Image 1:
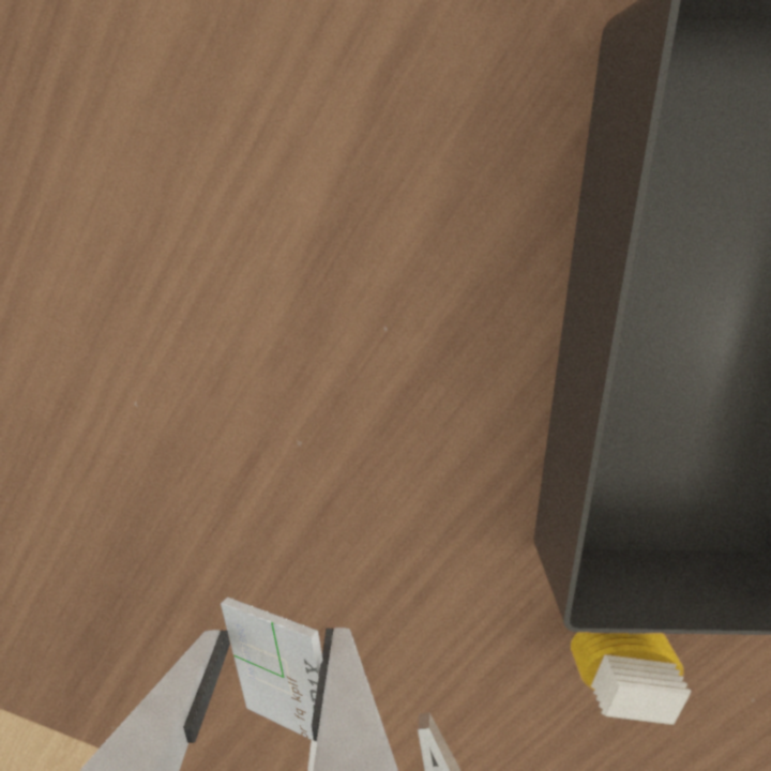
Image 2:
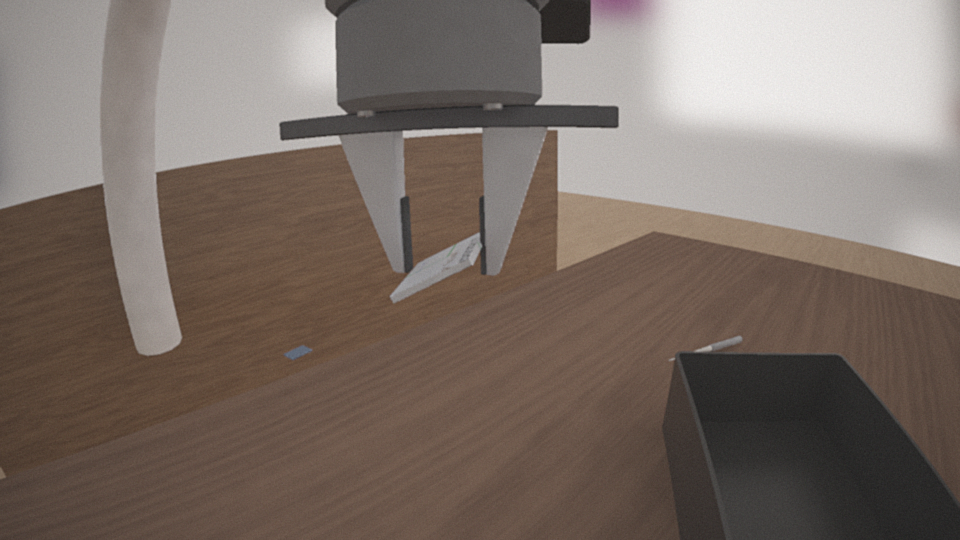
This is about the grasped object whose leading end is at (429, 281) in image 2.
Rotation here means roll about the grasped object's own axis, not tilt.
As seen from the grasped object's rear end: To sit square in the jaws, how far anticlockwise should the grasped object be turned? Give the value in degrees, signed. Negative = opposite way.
27

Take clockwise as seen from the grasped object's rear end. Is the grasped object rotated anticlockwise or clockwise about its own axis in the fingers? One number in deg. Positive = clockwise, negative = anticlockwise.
27

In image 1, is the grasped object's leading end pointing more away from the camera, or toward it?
Away

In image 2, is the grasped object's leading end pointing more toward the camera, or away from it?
Toward
